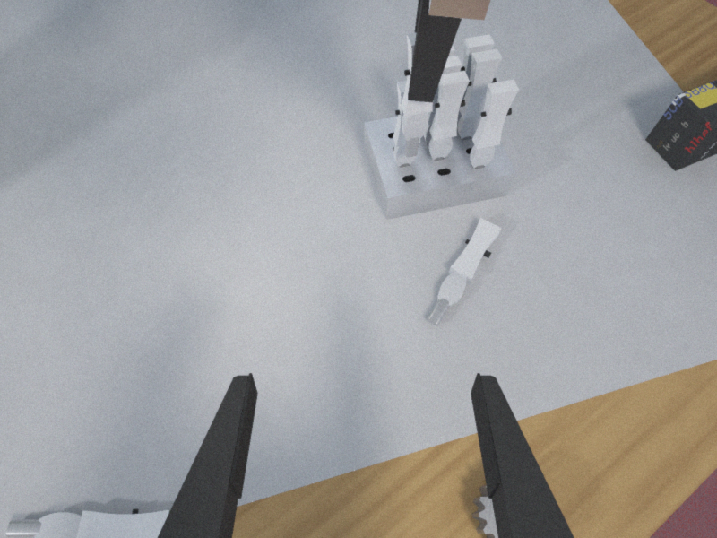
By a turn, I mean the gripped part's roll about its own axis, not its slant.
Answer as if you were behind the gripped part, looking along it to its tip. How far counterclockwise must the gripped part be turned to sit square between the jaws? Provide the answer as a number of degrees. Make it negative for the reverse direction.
-18

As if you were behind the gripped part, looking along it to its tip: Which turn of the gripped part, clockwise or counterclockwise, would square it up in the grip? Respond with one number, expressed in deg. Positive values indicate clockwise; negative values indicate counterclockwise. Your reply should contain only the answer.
+18

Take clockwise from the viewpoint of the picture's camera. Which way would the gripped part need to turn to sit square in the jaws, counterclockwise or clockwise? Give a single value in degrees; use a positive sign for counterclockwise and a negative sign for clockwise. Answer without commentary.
-18

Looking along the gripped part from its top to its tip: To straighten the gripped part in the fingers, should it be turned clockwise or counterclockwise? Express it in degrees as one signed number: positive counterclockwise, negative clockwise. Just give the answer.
-18

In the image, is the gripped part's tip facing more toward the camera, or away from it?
away
